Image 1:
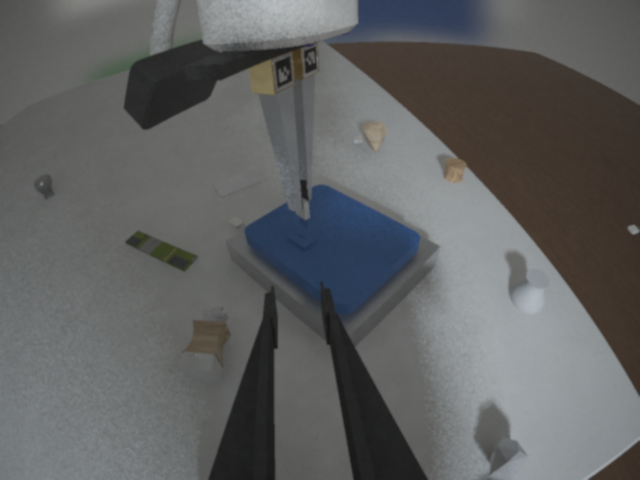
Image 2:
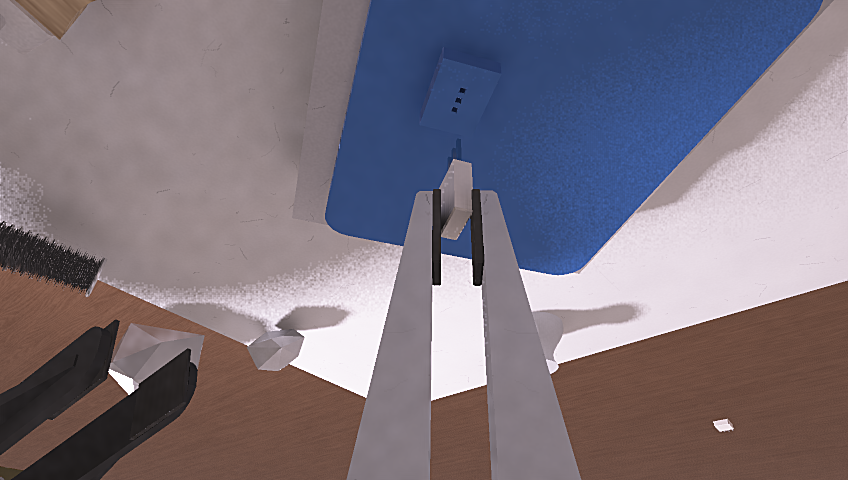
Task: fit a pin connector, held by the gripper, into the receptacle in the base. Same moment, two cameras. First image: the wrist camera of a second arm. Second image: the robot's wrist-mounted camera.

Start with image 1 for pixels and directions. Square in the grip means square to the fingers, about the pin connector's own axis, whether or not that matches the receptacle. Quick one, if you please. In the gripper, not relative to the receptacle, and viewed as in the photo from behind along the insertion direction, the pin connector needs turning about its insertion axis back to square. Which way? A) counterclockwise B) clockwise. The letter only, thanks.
A
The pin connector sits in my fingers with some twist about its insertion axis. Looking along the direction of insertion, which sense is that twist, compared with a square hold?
Clockwise
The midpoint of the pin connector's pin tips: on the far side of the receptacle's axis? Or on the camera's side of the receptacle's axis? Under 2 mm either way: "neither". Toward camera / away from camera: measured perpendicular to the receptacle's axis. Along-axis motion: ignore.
Camera's side
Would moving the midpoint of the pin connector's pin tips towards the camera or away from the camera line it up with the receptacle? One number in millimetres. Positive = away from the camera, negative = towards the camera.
2.6
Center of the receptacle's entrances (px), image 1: (301,236)
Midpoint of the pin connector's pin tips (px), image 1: (303,225)
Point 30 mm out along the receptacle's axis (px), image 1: (297,198)
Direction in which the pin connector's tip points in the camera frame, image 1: [0.05, 0.74, 0.67]
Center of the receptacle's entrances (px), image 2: (458,100)
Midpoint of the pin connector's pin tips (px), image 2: (454,149)
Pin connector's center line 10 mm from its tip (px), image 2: (454,185)
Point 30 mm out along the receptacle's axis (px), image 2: (461,208)
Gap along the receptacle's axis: 11.4 mm
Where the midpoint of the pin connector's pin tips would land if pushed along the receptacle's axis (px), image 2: (453,112)
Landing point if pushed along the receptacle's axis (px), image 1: (305,239)
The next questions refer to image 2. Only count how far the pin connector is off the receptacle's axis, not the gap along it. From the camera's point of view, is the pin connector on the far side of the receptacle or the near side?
The far side
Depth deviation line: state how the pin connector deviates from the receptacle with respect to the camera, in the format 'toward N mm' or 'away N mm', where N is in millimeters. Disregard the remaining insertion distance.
away 3.1 mm
